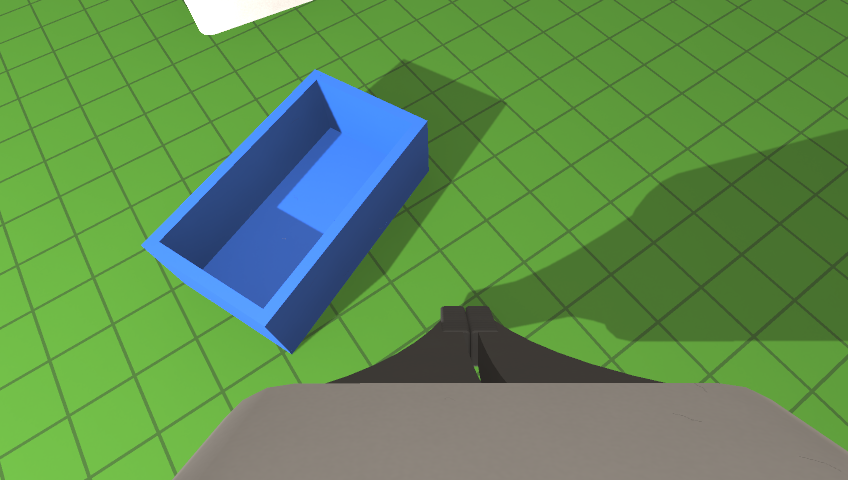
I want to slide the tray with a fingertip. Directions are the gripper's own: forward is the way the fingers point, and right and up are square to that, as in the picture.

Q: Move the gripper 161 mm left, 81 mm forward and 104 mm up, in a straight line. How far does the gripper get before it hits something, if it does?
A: About 39 mm
